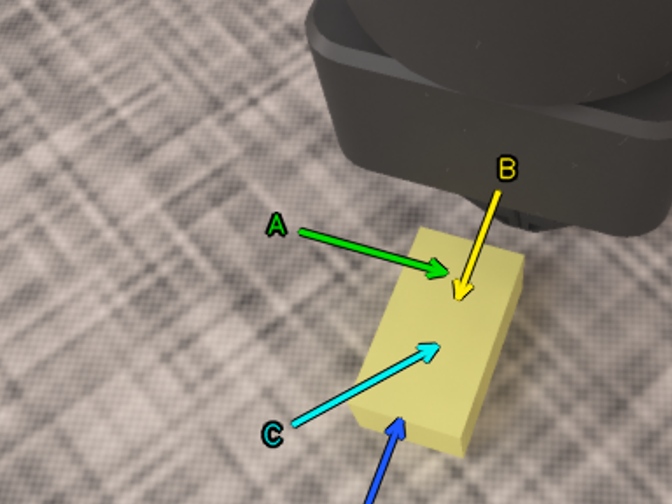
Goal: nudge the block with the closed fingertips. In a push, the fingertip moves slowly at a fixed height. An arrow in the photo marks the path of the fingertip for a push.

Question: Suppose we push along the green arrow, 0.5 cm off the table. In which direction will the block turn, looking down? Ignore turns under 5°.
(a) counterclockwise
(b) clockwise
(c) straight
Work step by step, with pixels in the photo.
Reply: The push goes from [301, 231] to [444, 272].
In the photo, it goes mostly right.
The center of mass is at [441, 341]. Projected to the push's height, it's at [442, 348].
The push's line passes above the center of mass.
Pushing right, above the center of mass, turns it clockwise.
Answer: b
